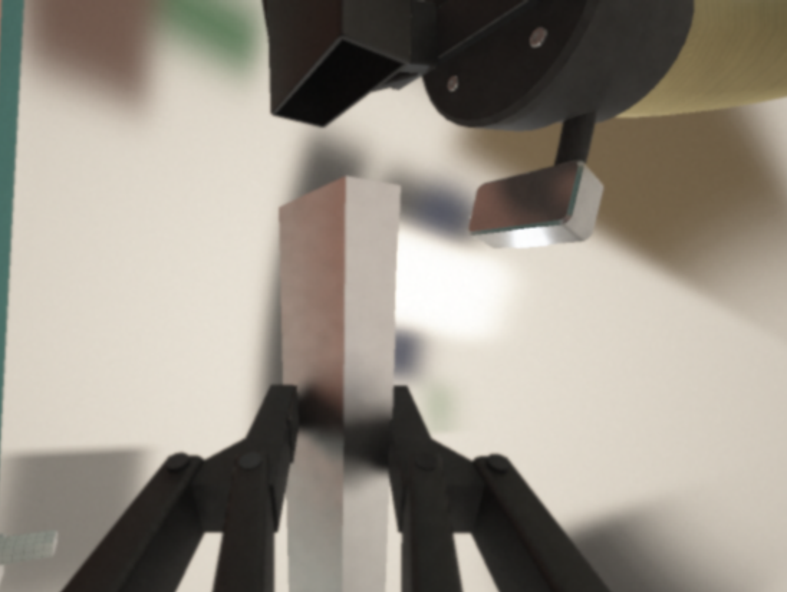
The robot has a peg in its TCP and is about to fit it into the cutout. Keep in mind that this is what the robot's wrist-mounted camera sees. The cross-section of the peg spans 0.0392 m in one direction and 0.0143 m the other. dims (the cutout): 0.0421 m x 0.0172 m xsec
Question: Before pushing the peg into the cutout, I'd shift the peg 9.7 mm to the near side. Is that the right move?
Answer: Not yet. That move goes the wrong way. Shift the peg 9.7 mm to the far side. Then push it straight in.
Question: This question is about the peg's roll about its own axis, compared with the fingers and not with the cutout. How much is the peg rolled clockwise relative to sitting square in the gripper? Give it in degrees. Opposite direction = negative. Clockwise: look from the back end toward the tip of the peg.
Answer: 30
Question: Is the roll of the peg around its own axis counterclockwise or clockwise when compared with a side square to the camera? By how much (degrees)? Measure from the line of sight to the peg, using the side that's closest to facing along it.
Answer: Clockwise, 29 degrees
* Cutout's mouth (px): [330, 93]
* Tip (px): [331, 197]
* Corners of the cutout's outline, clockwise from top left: [342, 38], [405, 63], [323, 127], [273, 115]
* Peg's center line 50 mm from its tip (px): [330, 381]
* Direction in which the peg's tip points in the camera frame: [0.01, -0.98, -0.19]
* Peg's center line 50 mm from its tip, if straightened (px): [330, 381]
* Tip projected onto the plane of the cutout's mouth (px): [331, 73]
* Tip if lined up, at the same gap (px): [330, 205]
